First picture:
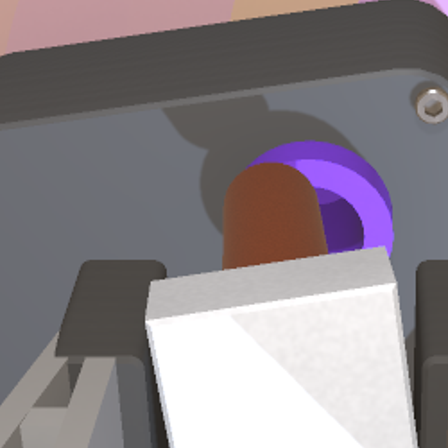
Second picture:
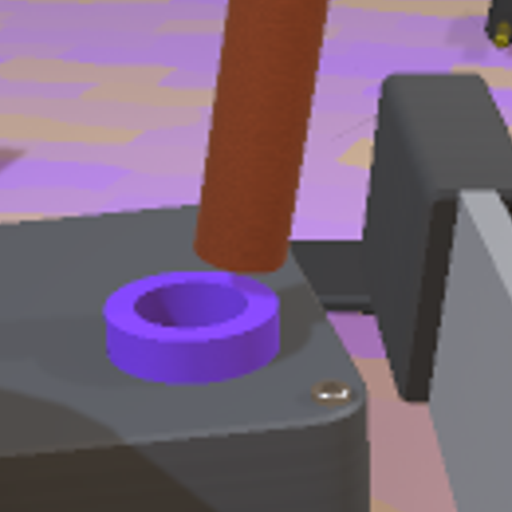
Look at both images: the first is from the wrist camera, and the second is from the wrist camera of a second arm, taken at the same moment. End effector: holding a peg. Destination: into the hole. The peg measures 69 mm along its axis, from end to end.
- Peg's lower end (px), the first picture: (271, 208)
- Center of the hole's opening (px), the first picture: (309, 236)
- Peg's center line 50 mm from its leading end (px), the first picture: (283, 344)
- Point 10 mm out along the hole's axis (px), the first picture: (307, 270)
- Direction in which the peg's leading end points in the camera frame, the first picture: [-0.08, -0.36, 0.93]
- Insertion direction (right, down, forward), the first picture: [0.00, -0.51, 0.86]
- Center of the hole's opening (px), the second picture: (190, 304)
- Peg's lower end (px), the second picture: (239, 252)
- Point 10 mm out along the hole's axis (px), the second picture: (187, 236)
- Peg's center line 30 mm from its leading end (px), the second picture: (271, 47)
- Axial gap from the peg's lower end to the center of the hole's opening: 5.4 mm
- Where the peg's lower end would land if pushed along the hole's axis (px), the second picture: (241, 288)
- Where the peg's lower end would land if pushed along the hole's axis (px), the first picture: (273, 190)
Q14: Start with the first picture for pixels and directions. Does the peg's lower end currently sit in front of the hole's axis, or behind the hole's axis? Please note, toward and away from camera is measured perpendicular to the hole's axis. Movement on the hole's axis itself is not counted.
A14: In front
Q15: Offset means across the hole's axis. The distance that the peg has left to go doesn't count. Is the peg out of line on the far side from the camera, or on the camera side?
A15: On the camera side, 6.5 mm.
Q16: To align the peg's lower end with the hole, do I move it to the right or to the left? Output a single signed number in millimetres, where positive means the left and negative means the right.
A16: -5.6
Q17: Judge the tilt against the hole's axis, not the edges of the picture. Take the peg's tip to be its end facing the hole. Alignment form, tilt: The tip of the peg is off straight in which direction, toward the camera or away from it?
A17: The tip is off straight by 10° away from the camera.
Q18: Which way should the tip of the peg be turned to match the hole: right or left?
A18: Right
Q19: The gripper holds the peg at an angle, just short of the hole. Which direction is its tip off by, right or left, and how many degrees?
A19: Left, 4 degrees
